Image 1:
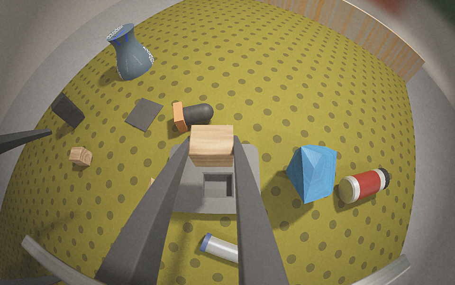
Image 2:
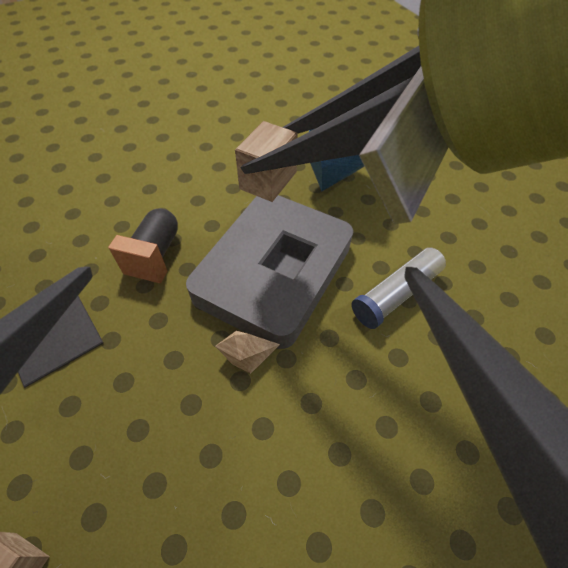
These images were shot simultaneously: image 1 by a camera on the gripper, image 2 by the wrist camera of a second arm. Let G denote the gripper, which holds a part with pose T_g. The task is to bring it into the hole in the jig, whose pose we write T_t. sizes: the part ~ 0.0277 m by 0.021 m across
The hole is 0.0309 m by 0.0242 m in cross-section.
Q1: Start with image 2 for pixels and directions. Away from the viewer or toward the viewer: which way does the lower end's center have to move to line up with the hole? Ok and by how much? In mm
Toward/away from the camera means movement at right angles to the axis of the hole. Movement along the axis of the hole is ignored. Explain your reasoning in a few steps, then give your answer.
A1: Lower end at (268, 181), hole at (288, 254)
Gap along the axis ≈ 56.1 mm
Pushed straight in, it lands at (270, 245)
Its miss has a component of 8.6 px away from the viewer
Scale that way ≈ 1.15 px/mm
Offset = 8.6 / 1.15 = 7.5 mm
Answer: toward, 7.5 mm

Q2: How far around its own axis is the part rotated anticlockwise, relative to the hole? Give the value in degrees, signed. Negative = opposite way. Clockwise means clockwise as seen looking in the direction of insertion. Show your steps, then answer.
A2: Across its lower end, its midline runs from (253, 175) to (283, 187)
Matched to the hole, that would run from (253, 175) to (283, 187)
So it's rolled about 0°
Answer: 0
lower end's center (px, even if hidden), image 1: (214, 154)
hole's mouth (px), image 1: (217, 184)
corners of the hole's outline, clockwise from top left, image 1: (203, 173), (231, 173), (232, 196), (202, 195)
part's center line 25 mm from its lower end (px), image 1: (211, 140)
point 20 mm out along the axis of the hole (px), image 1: (216, 181)
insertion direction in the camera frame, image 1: [0.00, 0.41, 0.91]
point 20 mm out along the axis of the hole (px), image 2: (288, 234)
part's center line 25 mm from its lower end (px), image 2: (267, 143)
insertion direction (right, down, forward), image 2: [0.00, 0.56, 0.83]
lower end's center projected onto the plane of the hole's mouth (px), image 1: (218, 172)

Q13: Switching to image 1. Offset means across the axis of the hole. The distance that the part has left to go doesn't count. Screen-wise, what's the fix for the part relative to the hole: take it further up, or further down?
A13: Take it further down on the screen.

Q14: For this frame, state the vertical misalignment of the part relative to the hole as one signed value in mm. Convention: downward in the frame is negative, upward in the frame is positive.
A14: +14.1 mm
